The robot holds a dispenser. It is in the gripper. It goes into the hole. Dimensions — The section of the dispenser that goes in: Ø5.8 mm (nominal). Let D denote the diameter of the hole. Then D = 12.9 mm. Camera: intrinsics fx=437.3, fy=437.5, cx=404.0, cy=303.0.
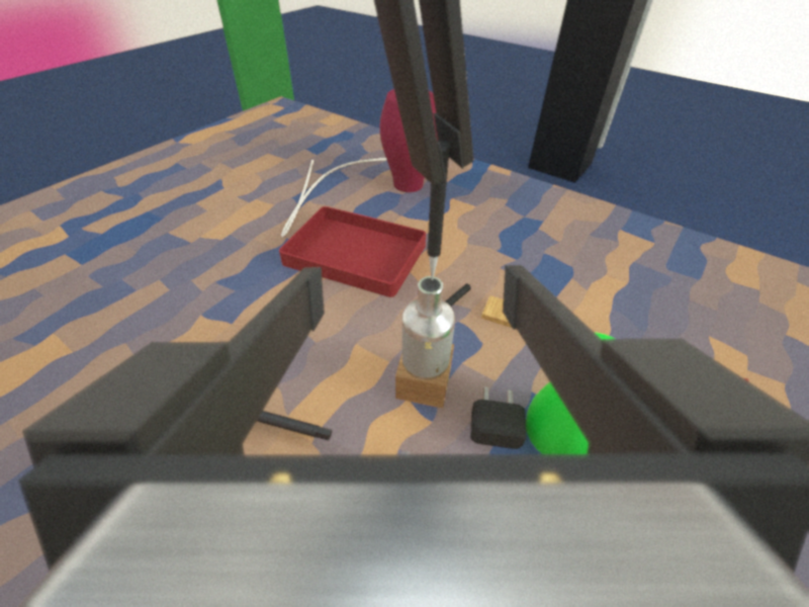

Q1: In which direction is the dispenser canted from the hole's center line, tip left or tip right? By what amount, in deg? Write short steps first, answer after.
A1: Tip at (432, 278)
50 mm back along its center line: (436, 214)
If it were straight, that would be at (436, 214)
The difference has a component of 0.0 px left
At about 1.88 px/mm, that's 0.0 / 1.88 = 0.0 mm
Its back end leans asin(0.0 / 50) = 0° that way
So: 0°
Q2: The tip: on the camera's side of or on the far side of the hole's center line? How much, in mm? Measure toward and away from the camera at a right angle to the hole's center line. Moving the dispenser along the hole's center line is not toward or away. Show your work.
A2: Tip at (432, 278), hole at (430, 284)
Gap along the axis ≈ 8.5 mm
Pushed straight in, it lands at (431, 288)
Its miss has a component of 3.4 px towards the camera
Scale that way ≈ 1.15 px/mm
Offset = 3.4 / 1.15 = 3.0 mm
So: 3.0 mm to the camera's side
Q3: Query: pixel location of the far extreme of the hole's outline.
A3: (431, 277)
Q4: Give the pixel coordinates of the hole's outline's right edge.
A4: (440, 285)
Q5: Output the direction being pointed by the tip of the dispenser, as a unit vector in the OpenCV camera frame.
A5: [0.00, 0.65, 0.76]
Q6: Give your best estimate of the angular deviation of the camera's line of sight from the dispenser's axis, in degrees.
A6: 44
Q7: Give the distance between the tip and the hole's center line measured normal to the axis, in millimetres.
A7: 3.0
